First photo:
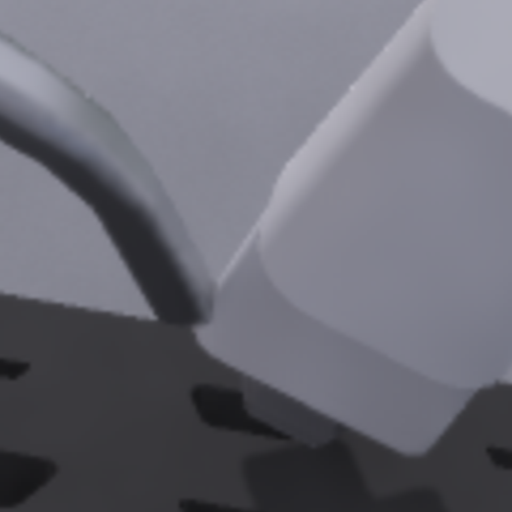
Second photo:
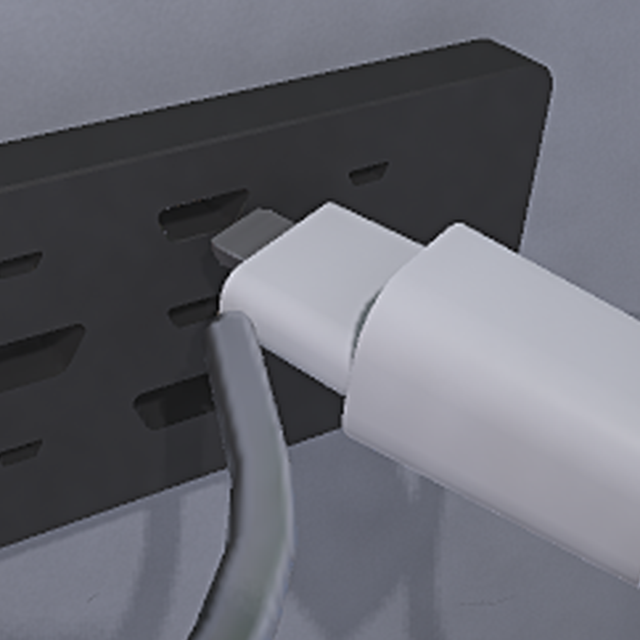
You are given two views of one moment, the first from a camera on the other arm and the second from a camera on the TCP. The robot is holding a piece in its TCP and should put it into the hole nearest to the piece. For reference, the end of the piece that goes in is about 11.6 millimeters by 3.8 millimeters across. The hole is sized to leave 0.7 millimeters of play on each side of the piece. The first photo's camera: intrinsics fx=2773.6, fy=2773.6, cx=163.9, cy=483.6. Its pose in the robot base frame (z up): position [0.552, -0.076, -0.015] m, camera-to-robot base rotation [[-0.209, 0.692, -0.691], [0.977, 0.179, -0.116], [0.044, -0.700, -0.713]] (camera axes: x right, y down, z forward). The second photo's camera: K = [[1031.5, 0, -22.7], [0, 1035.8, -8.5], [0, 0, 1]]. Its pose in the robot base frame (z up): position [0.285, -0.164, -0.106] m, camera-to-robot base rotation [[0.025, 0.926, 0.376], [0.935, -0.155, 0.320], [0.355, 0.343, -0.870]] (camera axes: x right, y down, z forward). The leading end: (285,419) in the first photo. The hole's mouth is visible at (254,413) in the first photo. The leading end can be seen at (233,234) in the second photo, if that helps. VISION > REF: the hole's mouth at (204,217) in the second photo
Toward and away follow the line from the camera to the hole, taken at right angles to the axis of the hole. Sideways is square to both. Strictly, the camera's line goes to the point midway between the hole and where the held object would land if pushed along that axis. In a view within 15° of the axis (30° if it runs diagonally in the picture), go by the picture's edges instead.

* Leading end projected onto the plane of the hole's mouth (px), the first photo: (283,434)
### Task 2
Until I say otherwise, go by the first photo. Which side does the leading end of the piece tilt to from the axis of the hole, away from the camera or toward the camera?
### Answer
Away
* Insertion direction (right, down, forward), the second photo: [-0.35, -0.34, 0.87]
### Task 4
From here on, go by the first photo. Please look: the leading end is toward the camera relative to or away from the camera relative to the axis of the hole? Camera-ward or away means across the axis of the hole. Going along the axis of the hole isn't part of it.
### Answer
Toward
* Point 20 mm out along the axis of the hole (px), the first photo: (269,255)
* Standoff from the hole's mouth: 2 mm
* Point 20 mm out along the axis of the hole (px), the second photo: (303,315)
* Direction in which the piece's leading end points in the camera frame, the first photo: [-0.39, 0.56, 0.73]
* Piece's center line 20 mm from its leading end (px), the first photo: (380,289)
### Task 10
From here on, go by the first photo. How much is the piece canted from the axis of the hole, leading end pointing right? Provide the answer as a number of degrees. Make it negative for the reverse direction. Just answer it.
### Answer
-21
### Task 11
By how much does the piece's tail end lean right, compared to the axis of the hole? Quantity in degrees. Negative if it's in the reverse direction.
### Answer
21
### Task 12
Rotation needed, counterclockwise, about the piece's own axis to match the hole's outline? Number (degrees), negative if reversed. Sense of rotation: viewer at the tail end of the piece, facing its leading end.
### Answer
2
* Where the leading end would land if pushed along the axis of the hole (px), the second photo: (224,225)
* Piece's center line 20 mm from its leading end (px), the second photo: (382,314)
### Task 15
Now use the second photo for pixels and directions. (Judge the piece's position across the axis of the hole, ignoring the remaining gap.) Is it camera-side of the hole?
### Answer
No.
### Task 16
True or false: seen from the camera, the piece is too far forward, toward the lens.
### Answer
False
